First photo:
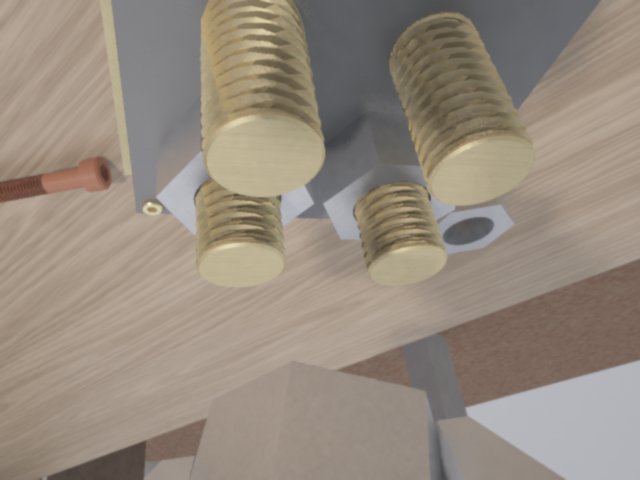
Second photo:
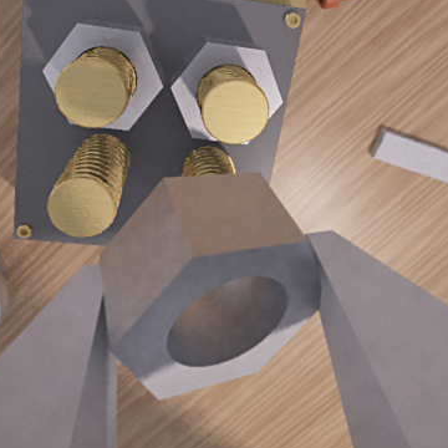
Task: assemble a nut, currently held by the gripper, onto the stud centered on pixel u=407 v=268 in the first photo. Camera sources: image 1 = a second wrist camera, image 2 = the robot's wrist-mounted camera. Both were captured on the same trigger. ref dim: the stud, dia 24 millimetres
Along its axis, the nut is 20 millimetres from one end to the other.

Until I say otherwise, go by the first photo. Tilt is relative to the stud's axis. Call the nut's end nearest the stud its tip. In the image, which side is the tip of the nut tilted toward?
Right
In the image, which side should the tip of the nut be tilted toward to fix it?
Left
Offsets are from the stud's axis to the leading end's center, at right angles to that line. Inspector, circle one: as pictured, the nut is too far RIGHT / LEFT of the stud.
Left
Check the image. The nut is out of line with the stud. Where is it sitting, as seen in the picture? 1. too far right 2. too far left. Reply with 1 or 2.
2
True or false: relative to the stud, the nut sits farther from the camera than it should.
False
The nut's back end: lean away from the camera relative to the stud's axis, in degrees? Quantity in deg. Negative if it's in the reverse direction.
-16
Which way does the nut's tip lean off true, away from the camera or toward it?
Away
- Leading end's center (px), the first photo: (329, 422)
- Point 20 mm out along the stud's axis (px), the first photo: (425, 334)
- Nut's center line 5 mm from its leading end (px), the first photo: (326, 449)
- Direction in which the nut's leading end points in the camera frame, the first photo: [0.11, -0.70, 0.70]
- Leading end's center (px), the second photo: (197, 241)
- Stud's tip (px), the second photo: (91, 94)
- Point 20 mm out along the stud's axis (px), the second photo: (75, 114)
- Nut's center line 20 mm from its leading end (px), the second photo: (229, 321)
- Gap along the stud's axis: 43.6 mm
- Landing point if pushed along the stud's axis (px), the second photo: (191, 160)
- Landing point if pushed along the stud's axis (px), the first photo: (303, 229)
